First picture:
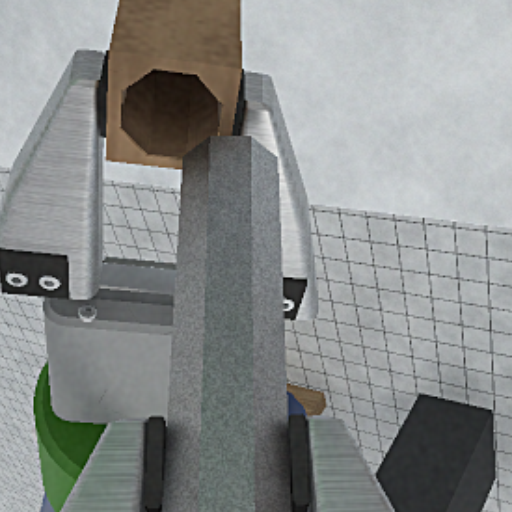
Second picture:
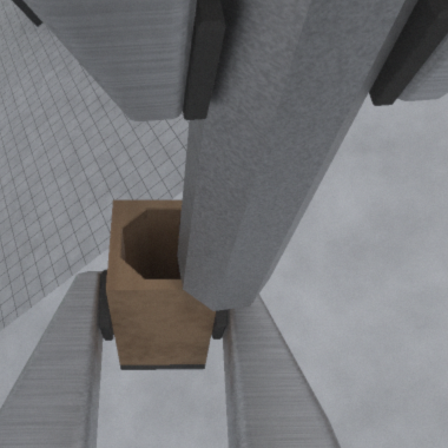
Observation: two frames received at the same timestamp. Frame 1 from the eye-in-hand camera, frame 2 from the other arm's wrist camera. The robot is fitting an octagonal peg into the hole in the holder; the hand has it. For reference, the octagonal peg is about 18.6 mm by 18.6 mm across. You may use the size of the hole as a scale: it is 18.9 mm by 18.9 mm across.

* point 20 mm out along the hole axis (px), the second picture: [163, 185]
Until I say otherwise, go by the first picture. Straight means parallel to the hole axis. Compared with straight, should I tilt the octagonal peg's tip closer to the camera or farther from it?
Farther from the camera.
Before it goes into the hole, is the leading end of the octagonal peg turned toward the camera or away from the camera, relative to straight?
toward
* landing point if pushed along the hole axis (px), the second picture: [221, 274]
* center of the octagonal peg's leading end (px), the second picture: [223, 266]
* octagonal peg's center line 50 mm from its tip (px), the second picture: [269, 113]
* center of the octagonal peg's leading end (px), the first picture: [230, 171]
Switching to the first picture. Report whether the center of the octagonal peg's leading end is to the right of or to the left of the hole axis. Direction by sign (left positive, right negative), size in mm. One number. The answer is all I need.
-12.1
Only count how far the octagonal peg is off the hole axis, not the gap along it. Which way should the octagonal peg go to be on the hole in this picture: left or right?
left
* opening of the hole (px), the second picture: [163, 241]
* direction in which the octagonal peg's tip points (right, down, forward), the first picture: [-0.02, -0.82, 0.58]
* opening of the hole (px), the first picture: [170, 116]
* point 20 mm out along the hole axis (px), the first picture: [165, 180]
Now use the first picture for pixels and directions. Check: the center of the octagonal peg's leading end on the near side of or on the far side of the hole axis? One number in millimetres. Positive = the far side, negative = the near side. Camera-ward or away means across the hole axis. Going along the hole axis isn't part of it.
9.4
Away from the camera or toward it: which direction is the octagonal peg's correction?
Toward the camera.
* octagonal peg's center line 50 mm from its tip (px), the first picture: [228, 389]
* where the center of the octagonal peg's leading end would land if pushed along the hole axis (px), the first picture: [230, 161]
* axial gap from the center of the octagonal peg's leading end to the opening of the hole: 3.5 mm
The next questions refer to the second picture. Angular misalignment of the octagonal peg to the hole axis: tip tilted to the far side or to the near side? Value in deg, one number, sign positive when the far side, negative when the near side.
8
